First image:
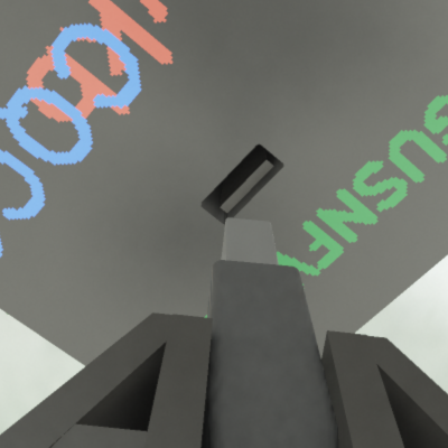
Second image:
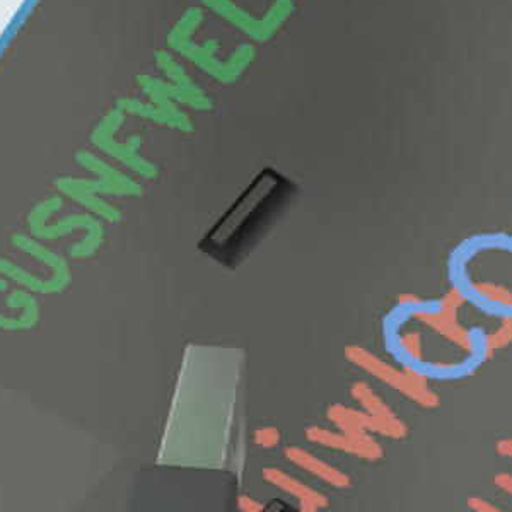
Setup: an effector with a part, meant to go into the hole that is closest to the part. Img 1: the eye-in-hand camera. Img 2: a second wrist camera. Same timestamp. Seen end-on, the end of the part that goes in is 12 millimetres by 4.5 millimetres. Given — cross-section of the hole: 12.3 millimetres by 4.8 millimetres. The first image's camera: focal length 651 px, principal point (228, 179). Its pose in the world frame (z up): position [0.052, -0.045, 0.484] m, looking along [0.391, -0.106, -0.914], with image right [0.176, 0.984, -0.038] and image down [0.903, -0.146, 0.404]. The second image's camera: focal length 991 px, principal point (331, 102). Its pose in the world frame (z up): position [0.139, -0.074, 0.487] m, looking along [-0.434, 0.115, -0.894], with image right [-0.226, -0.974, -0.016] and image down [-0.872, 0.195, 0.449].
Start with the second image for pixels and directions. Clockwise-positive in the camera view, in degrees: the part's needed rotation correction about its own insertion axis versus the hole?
35°
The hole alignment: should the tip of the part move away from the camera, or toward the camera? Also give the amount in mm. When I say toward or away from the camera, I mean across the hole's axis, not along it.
Toward, 1 mm
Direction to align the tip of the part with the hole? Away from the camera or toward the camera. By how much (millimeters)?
Toward, 1 mm
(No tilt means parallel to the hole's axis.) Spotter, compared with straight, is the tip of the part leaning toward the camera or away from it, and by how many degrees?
Toward the camera, 5°
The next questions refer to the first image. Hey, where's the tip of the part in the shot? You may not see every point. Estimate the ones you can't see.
(241, 272)
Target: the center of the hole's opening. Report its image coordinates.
(241, 185)
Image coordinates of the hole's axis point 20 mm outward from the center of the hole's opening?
(237, 262)
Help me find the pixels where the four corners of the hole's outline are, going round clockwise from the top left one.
(258, 142), (285, 165), (225, 225), (198, 204)
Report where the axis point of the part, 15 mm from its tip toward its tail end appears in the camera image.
(247, 361)
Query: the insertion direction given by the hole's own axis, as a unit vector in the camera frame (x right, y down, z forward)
[0.04, -0.40, 0.91]
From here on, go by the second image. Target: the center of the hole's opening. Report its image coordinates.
(249, 219)
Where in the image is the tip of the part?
(217, 399)
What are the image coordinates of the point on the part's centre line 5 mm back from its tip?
(206, 451)
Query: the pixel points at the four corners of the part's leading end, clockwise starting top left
(187, 342), (245, 346), (245, 452), (191, 448)
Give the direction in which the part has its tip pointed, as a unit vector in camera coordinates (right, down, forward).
[0.06, -0.52, 0.85]
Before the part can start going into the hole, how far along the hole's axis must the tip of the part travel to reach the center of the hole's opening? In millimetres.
24 mm
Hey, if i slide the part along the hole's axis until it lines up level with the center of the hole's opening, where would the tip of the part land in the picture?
(245, 229)
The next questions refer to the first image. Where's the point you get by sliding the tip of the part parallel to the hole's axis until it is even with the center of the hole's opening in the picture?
(245, 177)
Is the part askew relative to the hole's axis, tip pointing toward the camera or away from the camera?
Away
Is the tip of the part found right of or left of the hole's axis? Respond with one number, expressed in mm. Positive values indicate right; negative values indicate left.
0
